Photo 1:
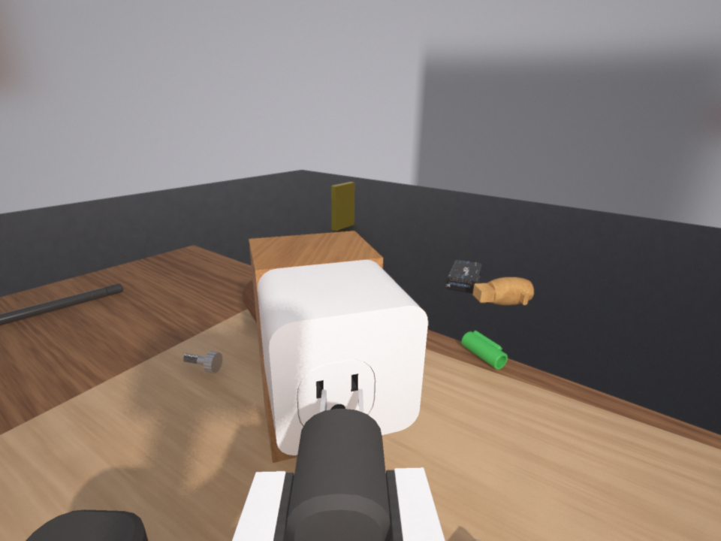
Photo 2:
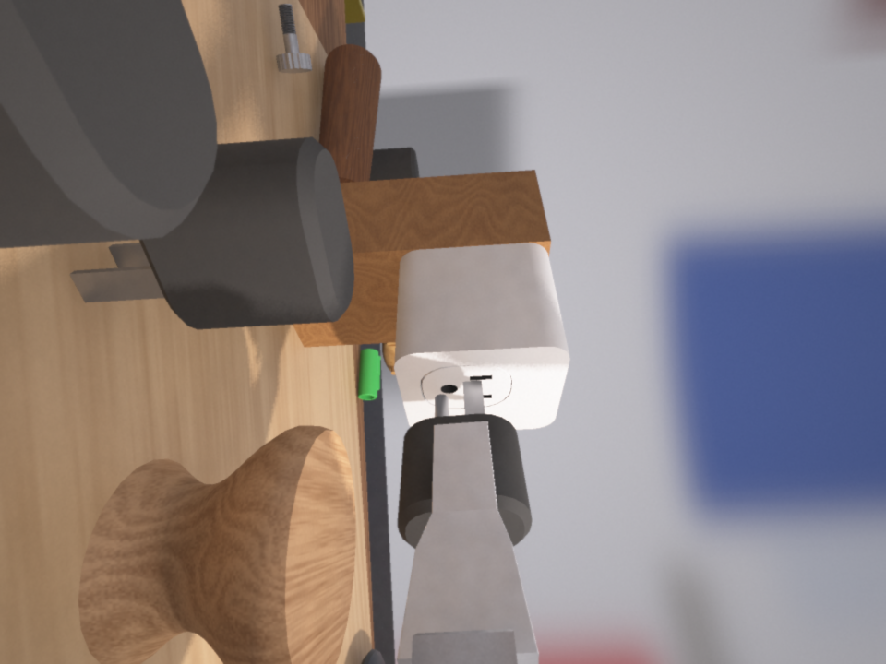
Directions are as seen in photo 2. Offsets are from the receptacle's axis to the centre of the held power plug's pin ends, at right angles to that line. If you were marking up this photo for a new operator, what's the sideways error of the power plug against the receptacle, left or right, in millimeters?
Left, 3 mm

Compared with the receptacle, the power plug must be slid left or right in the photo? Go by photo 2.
Right

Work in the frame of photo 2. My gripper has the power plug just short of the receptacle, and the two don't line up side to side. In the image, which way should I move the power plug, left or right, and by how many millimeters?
Right, 3 mm

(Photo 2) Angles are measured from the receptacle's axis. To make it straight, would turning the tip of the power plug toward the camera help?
Yes

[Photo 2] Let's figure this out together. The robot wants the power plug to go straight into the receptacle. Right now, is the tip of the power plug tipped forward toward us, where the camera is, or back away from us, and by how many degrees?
Back away from us, 17 degrees.

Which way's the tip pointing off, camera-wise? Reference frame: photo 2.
Away from the camera.

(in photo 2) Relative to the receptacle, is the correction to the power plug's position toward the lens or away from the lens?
Toward the lens
